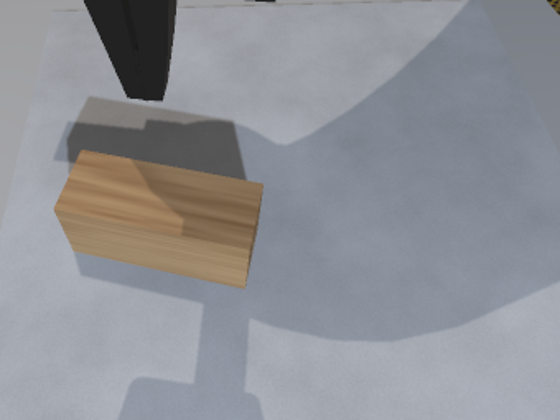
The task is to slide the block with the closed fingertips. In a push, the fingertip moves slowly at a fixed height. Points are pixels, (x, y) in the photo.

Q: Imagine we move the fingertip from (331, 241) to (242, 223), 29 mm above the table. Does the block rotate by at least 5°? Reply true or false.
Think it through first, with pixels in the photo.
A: In the photo, it goes mostly left.
The center of mass is at (163, 219). Projected to the push's height, it's at (161, 206).
The push's line passes through the center of mass.
Pushing left, through the center of mass, slides it with almost no turn.
Answer: false
